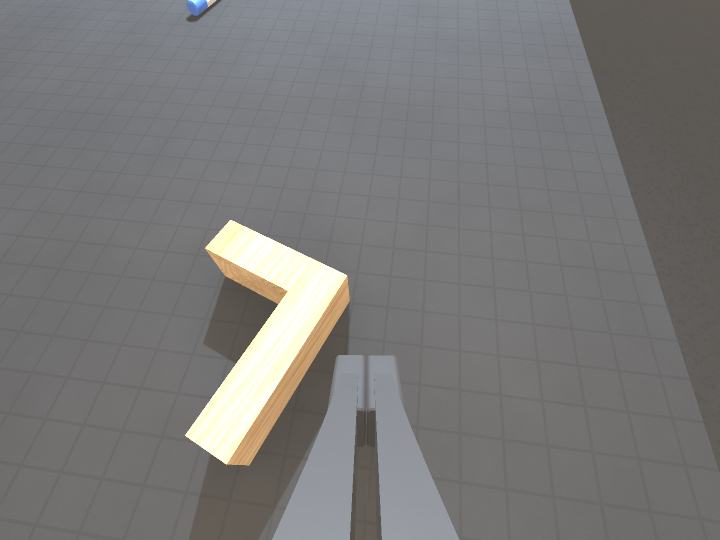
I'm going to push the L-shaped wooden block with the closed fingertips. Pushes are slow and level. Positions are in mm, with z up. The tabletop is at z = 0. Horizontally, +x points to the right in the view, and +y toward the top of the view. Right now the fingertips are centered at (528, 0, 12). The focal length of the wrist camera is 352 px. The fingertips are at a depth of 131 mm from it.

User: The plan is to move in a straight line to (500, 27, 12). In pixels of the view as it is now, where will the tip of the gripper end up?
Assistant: (295, 305)

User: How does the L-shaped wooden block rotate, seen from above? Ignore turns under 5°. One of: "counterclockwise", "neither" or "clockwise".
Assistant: counterclockwise
